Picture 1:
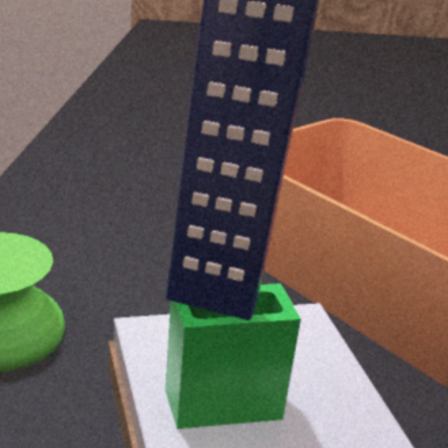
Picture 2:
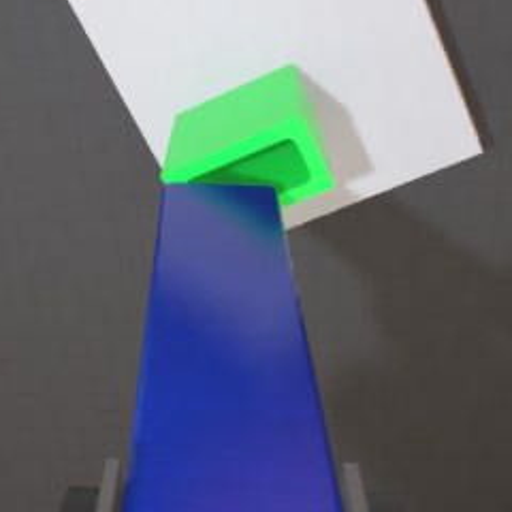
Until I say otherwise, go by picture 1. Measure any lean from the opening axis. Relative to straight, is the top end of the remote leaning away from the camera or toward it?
It leans 2 degrees away from the camera.

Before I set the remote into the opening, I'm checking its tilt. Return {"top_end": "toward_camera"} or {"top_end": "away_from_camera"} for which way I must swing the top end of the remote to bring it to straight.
{"top_end": "toward_camera"}

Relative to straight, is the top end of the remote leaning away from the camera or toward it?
It leans 2 degrees away from the camera.

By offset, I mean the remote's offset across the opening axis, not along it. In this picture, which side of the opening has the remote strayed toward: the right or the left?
It has strayed toward the left.

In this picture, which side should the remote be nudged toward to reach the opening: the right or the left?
It should be nudged toward the right.

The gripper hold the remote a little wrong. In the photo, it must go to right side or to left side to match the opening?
Right side

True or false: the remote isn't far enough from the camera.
True

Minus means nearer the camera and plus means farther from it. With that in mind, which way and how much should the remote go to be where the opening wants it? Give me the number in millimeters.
+4.6 mm

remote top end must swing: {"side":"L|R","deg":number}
{"side":"L","deg":3}

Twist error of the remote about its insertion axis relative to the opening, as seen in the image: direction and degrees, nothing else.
clockwise 29°

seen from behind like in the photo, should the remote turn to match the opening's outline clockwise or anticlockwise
anticlockwise

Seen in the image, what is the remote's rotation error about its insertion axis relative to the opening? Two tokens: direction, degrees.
clockwise 29
